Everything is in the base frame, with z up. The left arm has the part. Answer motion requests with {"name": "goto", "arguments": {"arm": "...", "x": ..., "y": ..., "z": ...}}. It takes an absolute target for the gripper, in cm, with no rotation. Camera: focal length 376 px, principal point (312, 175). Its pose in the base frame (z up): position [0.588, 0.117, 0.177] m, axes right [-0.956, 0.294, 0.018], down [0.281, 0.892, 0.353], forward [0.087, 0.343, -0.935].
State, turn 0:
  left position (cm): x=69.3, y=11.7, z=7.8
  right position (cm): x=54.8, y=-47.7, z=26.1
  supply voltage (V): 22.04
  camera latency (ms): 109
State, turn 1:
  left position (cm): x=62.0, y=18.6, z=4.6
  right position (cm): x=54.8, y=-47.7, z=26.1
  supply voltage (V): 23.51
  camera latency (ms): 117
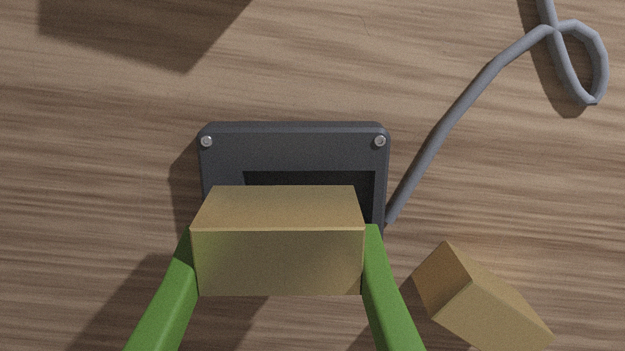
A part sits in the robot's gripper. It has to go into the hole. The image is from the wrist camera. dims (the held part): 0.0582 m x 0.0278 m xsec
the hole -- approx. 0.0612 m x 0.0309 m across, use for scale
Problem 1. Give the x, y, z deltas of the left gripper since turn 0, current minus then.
x=-7.3, y=6.9, z=-3.2
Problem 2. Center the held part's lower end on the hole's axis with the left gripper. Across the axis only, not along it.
{"name": "goto", "arguments": {"arm": "left", "x": 61.0, "y": 19.1, "z": 4.6}}
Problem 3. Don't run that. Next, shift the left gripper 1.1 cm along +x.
{"name": "goto", "arguments": {"arm": "left", "x": 63.1, "y": 18.6, "z": 4.6}}
